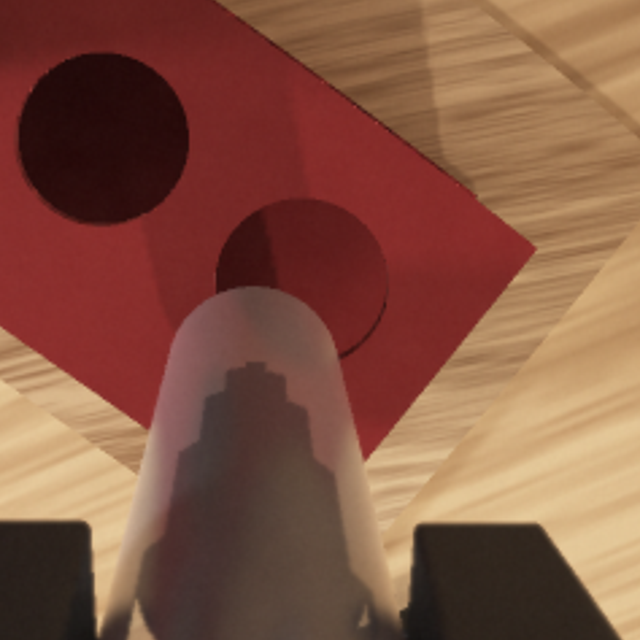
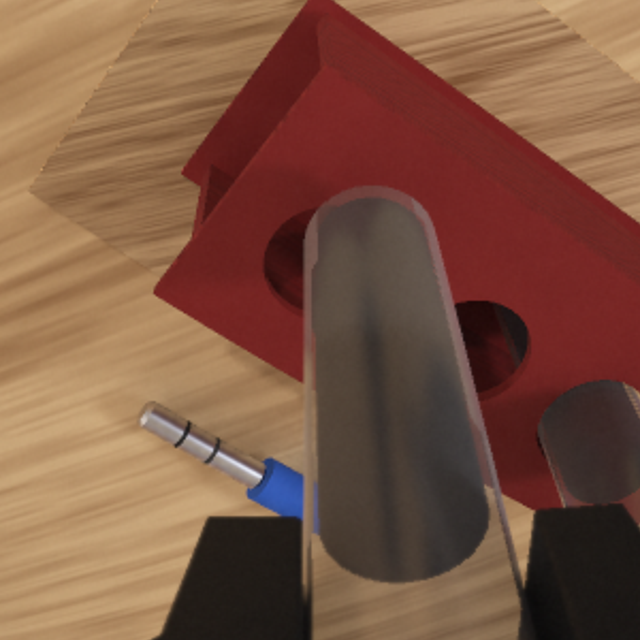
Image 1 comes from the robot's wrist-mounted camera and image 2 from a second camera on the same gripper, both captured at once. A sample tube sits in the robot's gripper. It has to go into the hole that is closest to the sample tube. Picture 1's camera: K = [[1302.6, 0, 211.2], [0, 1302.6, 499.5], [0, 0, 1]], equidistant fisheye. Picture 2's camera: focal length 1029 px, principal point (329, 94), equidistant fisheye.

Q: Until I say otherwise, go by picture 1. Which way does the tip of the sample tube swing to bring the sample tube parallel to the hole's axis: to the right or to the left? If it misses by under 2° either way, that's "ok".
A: ok
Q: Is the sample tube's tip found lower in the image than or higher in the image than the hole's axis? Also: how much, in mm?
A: 7 mm lower
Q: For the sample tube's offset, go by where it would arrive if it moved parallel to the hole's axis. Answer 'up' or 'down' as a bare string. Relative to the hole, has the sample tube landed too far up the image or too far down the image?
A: down
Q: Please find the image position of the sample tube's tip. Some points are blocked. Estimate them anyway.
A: (253, 367)
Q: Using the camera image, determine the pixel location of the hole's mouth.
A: (301, 284)
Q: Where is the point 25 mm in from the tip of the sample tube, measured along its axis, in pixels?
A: (252, 442)
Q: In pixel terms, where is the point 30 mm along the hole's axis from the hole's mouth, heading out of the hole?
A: (307, 351)
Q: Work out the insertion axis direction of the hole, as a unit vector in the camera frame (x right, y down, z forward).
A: [0.05, -0.35, 0.94]
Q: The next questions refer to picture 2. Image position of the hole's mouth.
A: (329, 265)
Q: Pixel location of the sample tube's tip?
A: (370, 242)
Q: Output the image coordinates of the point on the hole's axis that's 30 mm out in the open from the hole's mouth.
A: (339, 386)
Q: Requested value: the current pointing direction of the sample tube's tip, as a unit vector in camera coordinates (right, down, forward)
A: [-0.02, -0.32, 0.95]
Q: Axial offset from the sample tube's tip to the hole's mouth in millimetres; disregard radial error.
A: 7 mm
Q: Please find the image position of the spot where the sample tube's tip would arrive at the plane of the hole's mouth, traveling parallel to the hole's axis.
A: (365, 218)
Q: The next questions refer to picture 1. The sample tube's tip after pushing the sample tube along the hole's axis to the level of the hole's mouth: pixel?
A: (254, 350)
